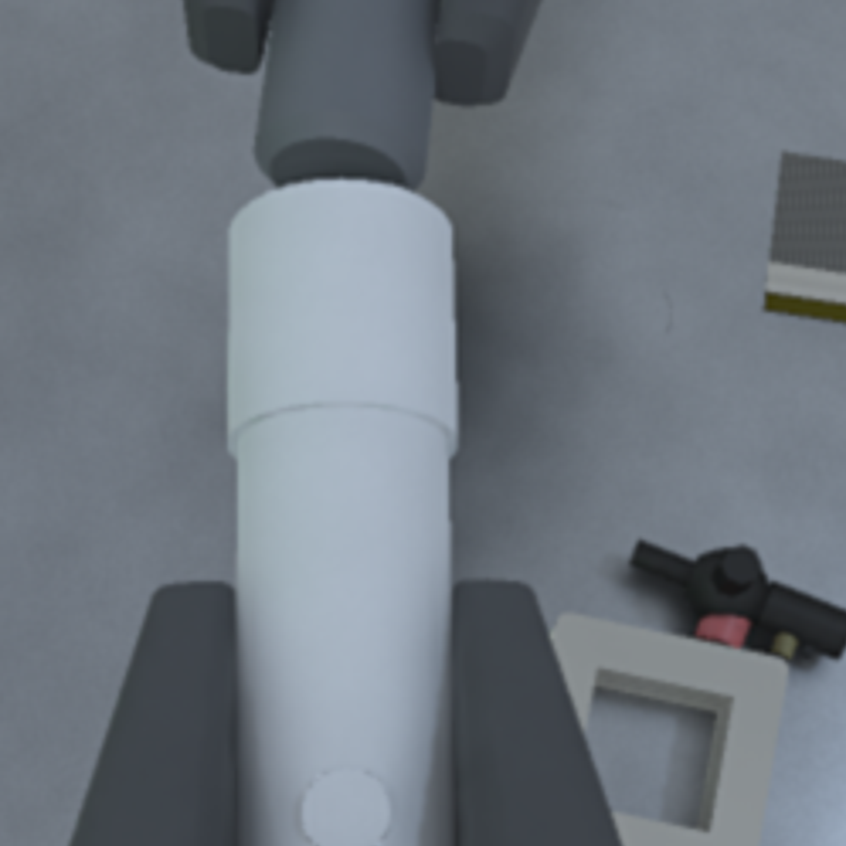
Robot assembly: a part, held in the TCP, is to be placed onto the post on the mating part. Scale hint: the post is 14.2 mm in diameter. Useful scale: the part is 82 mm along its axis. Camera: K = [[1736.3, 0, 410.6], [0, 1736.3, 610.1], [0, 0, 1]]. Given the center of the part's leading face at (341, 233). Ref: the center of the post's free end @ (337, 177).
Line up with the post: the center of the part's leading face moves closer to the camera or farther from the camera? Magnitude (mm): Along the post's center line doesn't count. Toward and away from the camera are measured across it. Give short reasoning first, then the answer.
Leading end at (341, 233), post at (337, 177)
Gap along the axis ≈ 3.5 mm
Pushed straight on, it lands at (345, 196)
Its miss has a component of 18.0 px farther from the camera
Scale that way ≈ 6.56 px/mm
Offset = 18.0 / 6.56 = 2.7 mm
So: closer, 2.7 mm
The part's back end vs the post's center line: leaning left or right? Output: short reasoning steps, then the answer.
Leading end at (341, 233)
30 mm back along its center line: (344, 582)
If it were straight, that would be at (299, 575)
The difference has a component of 45.0 px right
At about 12.94 px/mm, that's 45.0 / 12.94 = 3.5 mm
Its back end leans asin(3.5 / 30) = 7° that way, so its leading end points left
So: right
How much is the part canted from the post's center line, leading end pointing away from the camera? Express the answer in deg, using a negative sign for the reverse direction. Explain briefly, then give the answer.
If it were straight, the part would be seen about 60° from end-on
It's seen about 62° from end-on
Its back end leans 62 - 60 = 2° farther from the camera, so its leading end points closer to the camera
So: -2
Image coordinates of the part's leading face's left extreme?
(229, 230)
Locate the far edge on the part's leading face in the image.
(334, 283)
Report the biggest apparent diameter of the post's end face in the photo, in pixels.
137 px
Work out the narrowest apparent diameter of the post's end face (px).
75 px
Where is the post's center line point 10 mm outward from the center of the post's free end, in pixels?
(324, 286)
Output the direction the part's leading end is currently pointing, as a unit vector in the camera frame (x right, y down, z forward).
[-0.02, -0.96, 0.27]
